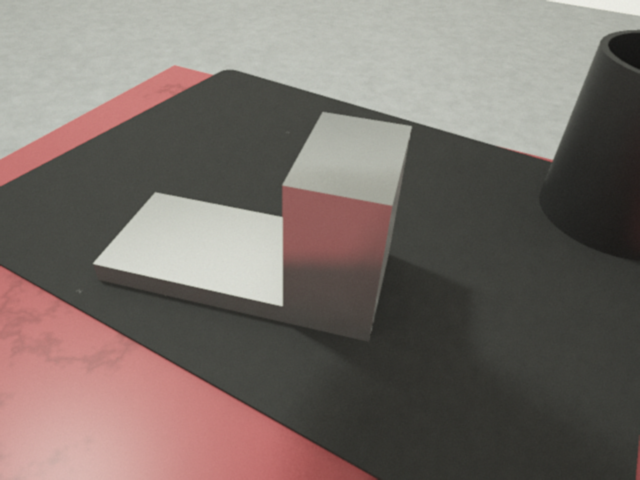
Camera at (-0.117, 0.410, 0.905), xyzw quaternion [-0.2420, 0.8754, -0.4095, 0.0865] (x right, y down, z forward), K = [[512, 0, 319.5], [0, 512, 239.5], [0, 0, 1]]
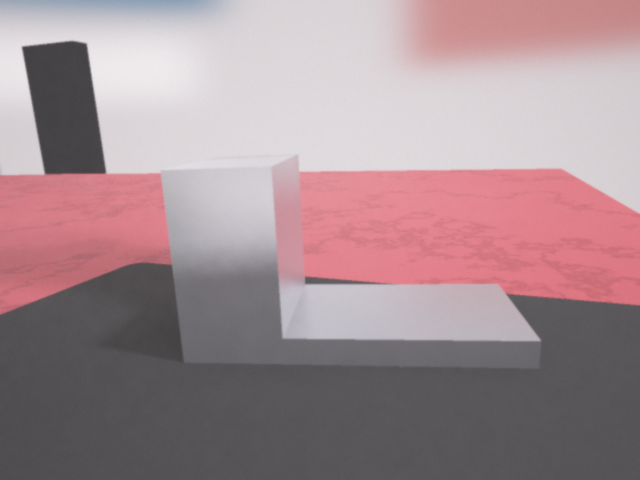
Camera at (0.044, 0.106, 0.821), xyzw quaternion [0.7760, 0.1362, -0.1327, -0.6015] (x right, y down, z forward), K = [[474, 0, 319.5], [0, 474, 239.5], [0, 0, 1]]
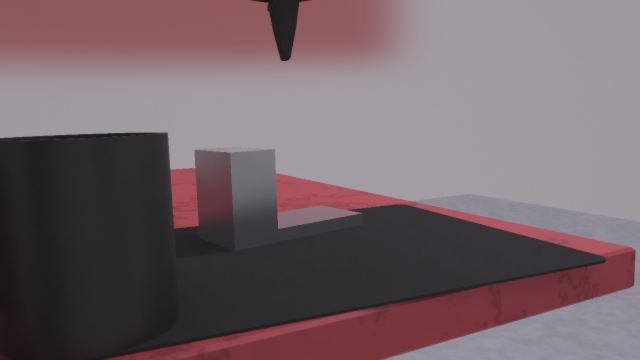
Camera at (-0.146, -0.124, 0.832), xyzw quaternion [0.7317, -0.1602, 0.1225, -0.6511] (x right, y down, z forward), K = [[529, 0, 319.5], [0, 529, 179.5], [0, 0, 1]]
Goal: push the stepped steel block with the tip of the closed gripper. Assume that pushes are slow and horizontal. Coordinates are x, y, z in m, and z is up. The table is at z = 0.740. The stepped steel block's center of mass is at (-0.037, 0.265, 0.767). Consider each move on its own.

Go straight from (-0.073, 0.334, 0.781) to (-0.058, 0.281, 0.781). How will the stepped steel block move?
It slides, and turns counterclockwise by about 15° (seen from above).

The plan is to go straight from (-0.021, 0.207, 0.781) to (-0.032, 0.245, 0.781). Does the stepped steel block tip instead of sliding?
No

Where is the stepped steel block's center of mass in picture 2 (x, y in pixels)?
(285, 266)

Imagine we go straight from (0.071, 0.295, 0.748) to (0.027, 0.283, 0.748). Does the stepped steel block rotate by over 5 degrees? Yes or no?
No
